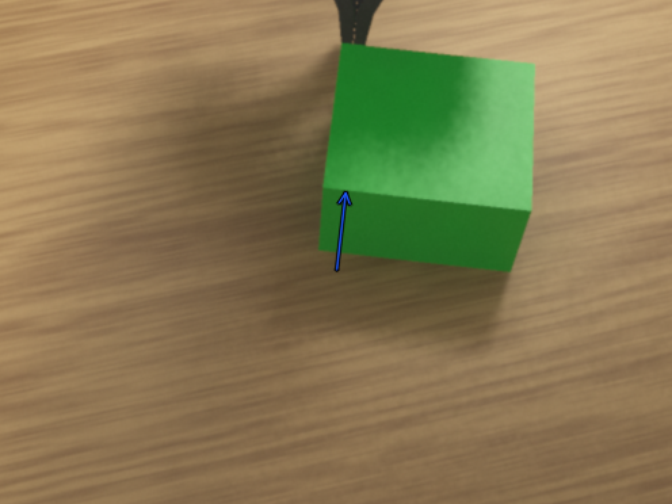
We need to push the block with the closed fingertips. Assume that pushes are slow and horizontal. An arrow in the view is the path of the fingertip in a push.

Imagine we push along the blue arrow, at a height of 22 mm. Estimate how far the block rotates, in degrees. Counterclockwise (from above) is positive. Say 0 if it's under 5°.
-15
